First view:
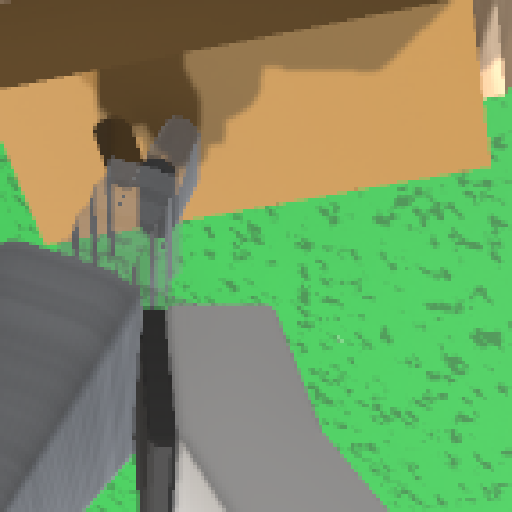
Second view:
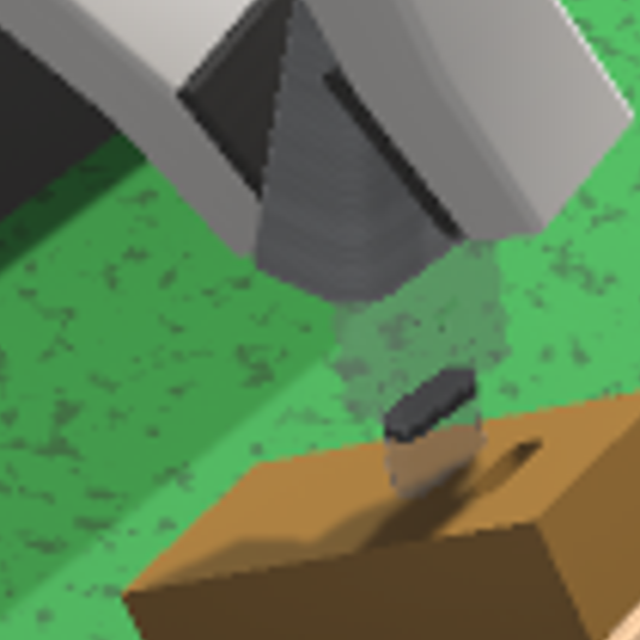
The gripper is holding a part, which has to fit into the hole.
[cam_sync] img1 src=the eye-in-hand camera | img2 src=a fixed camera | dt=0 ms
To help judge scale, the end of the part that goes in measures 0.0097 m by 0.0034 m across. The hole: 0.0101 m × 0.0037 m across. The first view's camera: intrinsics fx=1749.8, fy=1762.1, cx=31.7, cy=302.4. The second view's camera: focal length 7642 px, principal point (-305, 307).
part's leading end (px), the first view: (183, 151)
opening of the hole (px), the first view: (120, 153)
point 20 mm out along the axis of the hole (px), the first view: (124, 318)
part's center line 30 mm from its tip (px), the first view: (49, 391)
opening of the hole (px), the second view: (502, 469)
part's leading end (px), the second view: (437, 466)
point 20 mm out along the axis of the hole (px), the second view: (400, 253)
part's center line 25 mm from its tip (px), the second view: (406, 212)
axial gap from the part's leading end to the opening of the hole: 1.3 mm
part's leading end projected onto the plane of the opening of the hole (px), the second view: (444, 480)
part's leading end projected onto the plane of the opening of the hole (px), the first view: (182, 141)
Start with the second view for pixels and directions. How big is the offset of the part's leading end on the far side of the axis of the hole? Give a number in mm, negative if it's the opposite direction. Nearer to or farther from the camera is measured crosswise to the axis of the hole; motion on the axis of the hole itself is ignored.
4.0
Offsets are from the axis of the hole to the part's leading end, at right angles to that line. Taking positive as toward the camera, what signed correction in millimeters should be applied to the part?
+4.0 mm
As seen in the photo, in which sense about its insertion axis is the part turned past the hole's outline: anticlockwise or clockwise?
clockwise
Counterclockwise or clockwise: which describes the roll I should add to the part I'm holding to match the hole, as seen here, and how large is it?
Counterclockwise, 12.7°.
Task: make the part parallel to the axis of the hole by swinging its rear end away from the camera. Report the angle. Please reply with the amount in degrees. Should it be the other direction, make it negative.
19.9
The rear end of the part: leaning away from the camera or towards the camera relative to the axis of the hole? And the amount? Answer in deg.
towards, 19.9°
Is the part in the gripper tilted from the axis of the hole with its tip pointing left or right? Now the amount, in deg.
left, 14.8°
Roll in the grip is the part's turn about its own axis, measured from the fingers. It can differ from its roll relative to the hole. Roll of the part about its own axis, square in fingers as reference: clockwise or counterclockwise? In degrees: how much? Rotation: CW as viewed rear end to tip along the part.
counterclockwise, 3.8°
